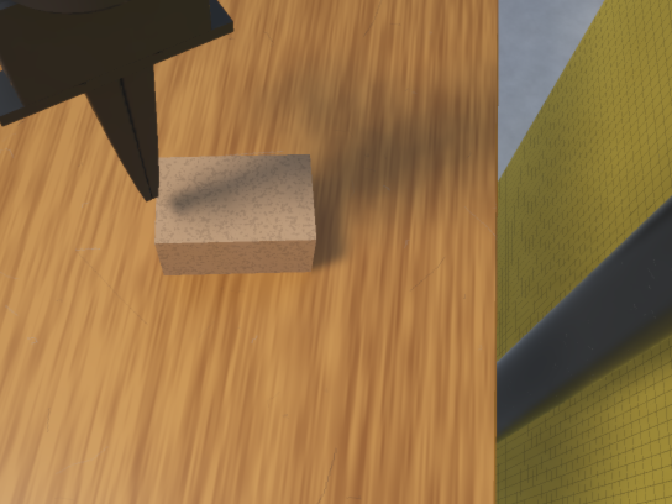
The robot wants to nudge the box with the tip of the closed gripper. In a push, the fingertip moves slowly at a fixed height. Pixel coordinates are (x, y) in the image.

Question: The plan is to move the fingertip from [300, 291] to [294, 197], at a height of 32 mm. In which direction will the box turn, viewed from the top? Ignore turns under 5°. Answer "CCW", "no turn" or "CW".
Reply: CCW

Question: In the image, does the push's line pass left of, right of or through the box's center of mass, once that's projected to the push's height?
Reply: Right of it
